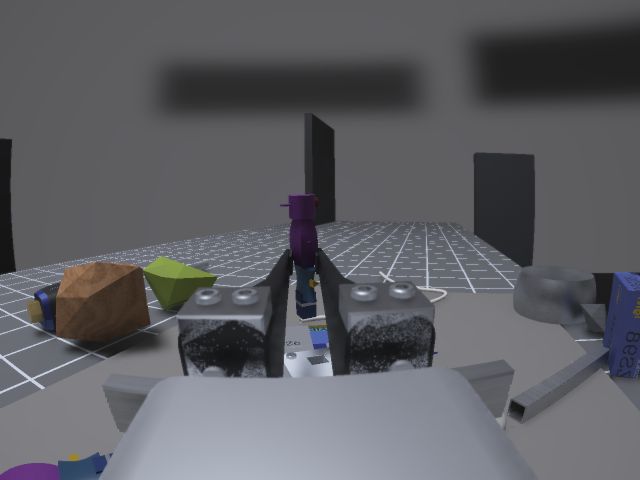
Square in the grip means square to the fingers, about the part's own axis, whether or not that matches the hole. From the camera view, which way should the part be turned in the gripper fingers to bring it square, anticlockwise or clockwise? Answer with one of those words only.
clockwise
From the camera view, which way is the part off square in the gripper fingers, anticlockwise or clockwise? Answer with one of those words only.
anticlockwise
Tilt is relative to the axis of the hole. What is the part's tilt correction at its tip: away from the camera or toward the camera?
The tip needs 3.7° toward the camera.
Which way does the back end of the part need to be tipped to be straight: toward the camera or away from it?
The back end needs to be tipped away from the camera.
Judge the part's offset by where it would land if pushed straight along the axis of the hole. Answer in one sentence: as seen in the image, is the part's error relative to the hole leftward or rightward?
Its error is leftward.
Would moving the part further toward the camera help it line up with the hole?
Yes
